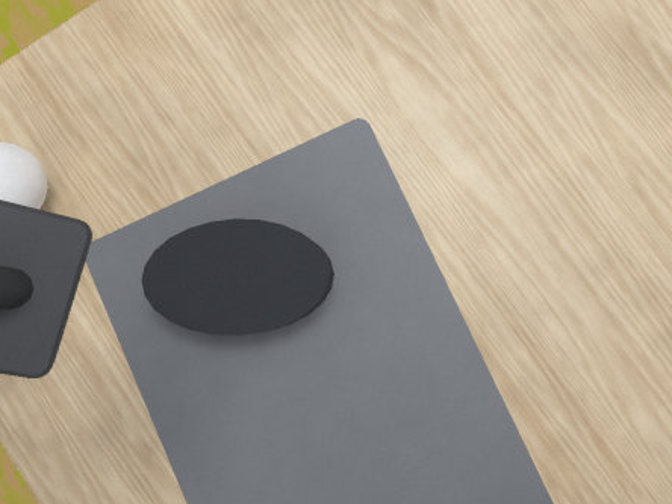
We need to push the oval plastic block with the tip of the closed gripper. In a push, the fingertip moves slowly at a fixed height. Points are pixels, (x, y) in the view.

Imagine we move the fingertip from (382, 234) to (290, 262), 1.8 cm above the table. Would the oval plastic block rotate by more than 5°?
No.
